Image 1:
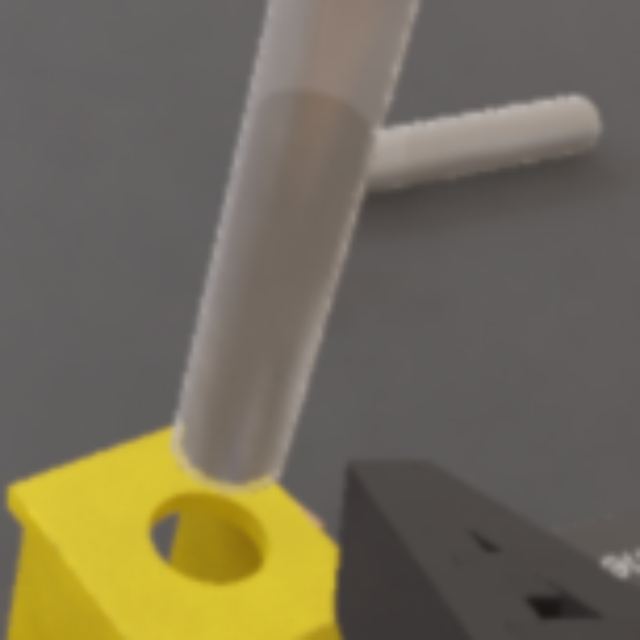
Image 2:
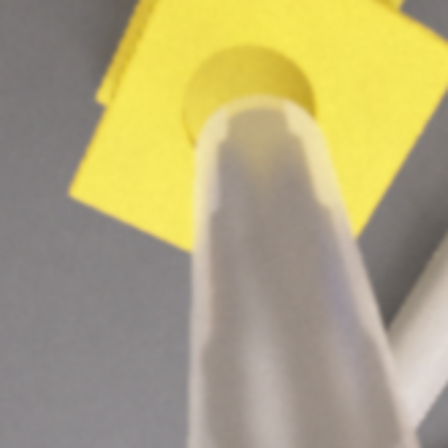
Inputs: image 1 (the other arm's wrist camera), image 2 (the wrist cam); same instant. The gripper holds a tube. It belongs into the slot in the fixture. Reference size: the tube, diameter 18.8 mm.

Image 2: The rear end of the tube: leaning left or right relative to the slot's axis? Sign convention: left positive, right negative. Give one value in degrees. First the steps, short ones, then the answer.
Tip at (262, 159)
50 mm back along its center line: (285, 325)
If it were straight, that would be at (287, 323)
The difference has a component of 2.6 px left
At about 9.82 px/mm, that's 2.6 / 9.82 = 0.3 mm
Its rear end leans asin(0.3 / 50) = 0° that way
So: 0

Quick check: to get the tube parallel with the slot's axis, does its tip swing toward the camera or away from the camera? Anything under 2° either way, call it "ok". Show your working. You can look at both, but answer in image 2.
If it were straight, the tube would be seen about 19° from end-on
It's seen about 19° from end-on
Its rear end leans 19 - 19 = 0°
So: ok

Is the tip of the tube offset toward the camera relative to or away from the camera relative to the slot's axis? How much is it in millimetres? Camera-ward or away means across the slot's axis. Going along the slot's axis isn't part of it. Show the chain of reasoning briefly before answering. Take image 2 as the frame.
Image 2: tip at (262, 159), slot at (250, 114)
Image 1: tip at (225, 456), slot at (208, 536)
Let g be the gap along the axis, d the offset away from image 2's camera, and s the offset to the right in image 2
s ≈ 0.7 mm
In image 2 it looks 6.3 mm out along the axis: 0.29 g + 0.96 d - 0.01 s = 6.3
In image 1 it looks 13.5 mm out along the axis: 0.69 g + 0.08 d - 0.72 s = 13.5
Solving: g = 20.2 mm, d = 0.5 mm
So: 0.5 mm away
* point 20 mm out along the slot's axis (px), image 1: (230, 455)
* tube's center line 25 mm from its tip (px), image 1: (255, 343)
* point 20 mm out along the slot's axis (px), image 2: (256, 156)
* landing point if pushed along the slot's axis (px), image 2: (255, 117)
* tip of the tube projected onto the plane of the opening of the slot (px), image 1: (204, 538)
